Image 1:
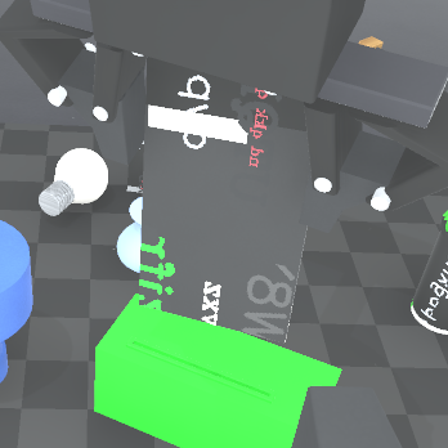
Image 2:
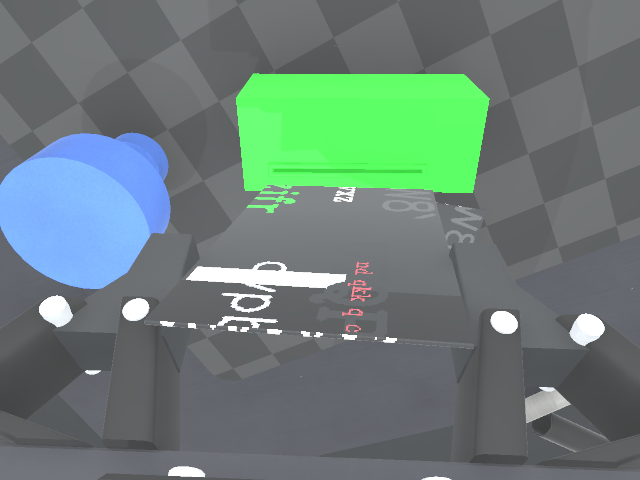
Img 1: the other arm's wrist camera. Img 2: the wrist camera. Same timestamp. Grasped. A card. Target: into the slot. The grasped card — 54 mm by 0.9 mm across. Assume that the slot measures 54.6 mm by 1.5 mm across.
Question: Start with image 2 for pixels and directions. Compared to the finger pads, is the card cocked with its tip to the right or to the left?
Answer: Right
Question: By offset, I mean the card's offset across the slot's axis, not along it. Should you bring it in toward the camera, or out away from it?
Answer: Out away from it
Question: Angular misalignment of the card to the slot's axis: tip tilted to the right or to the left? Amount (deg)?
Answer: Right, 6 degrees
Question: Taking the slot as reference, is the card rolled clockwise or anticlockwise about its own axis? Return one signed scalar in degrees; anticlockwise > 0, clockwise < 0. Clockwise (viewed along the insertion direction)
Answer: +1
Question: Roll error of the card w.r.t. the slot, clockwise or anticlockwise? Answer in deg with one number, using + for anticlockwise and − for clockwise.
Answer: +1
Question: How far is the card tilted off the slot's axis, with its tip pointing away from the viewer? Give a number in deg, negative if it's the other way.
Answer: +9
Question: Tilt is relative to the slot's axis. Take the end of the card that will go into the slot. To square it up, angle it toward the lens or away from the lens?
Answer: Toward the lens
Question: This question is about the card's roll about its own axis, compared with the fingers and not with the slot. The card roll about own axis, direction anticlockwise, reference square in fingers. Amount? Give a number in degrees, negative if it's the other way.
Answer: +2
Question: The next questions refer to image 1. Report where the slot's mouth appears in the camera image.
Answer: (199, 367)
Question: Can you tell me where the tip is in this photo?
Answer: (209, 323)
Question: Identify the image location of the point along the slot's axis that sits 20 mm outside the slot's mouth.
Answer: (207, 328)
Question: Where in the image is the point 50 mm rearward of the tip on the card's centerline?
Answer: (224, 186)
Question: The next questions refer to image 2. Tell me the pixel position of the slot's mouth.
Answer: (347, 171)
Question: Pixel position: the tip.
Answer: (348, 188)
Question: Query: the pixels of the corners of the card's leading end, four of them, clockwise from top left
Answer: (271, 184), (428, 189), (427, 191), (271, 187)
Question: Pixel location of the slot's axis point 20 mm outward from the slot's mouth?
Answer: (348, 195)
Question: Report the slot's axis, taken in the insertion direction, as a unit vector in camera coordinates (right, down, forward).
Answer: [0.03, -0.52, 0.86]
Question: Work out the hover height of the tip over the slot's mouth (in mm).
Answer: 20.1 mm
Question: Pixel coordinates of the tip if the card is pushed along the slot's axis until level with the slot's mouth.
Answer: (347, 164)
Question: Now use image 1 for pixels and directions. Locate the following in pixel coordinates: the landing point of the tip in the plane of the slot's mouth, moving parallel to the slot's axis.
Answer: (202, 362)
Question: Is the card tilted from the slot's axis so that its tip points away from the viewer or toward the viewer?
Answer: Toward
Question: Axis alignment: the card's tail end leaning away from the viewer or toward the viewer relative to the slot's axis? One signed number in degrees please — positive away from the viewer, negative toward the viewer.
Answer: +10
